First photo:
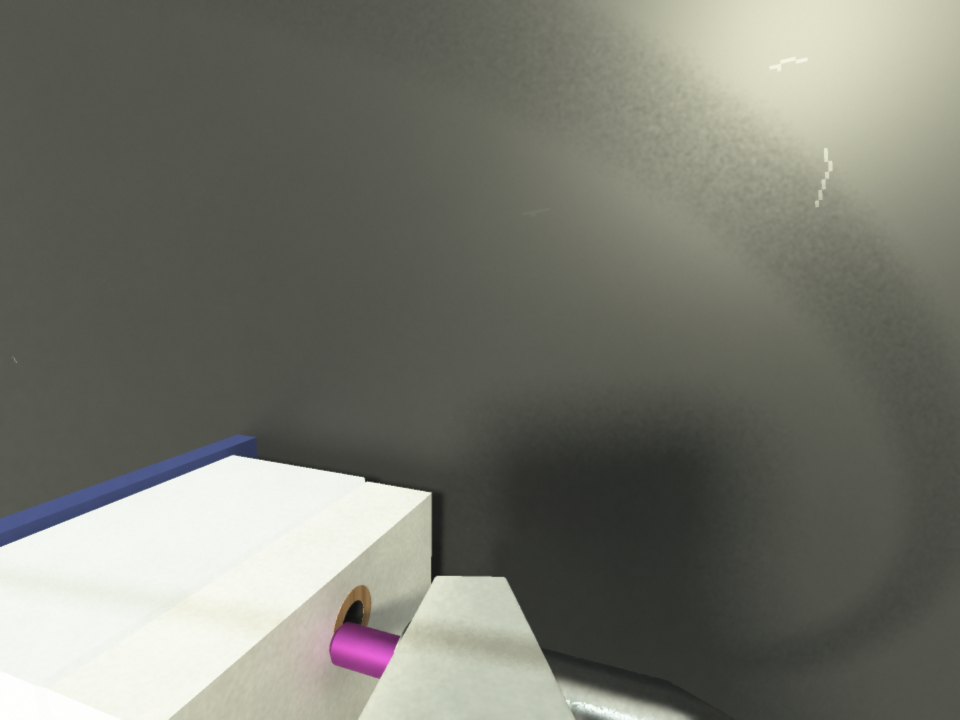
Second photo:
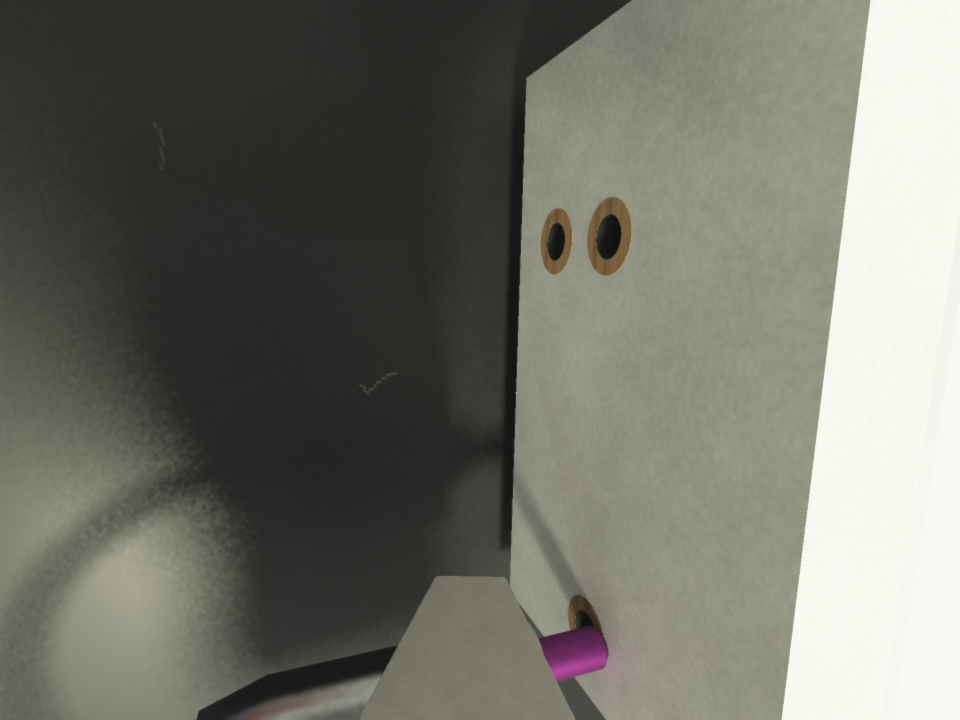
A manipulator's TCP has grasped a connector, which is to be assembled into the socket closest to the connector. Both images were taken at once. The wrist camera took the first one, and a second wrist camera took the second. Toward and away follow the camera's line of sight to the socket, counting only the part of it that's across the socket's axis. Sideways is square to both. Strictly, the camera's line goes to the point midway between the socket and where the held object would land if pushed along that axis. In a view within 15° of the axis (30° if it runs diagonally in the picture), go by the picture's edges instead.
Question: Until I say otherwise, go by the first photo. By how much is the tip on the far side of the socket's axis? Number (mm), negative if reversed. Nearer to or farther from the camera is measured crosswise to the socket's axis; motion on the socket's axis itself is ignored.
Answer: -2.8

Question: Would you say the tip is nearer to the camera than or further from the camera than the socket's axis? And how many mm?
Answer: 2.8 mm nearer

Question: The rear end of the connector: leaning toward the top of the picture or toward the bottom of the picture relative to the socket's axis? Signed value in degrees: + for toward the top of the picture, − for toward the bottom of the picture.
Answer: 0

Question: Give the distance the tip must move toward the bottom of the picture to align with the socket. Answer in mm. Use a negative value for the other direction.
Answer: -3.0

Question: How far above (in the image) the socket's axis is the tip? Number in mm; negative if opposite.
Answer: -3.0

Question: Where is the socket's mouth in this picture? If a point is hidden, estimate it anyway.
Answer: (352, 621)

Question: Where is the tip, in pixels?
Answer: (337, 641)

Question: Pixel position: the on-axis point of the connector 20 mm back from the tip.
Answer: (471, 681)

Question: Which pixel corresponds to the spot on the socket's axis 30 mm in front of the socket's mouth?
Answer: (555, 676)

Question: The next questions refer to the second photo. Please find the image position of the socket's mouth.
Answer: (585, 631)

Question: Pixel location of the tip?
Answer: (600, 645)

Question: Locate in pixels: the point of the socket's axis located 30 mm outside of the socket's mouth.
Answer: (381, 681)

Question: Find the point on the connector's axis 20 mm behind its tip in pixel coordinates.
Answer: (465, 680)

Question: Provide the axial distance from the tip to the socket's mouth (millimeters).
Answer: 0.1

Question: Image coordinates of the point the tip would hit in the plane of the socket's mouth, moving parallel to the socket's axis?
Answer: (601, 645)

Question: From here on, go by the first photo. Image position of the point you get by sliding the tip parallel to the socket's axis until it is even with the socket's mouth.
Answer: (336, 641)

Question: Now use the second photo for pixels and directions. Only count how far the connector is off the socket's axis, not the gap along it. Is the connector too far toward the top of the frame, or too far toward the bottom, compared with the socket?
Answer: Too far toward the bottom

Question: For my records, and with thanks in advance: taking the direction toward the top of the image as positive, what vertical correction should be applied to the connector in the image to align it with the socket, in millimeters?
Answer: +2.2 mm
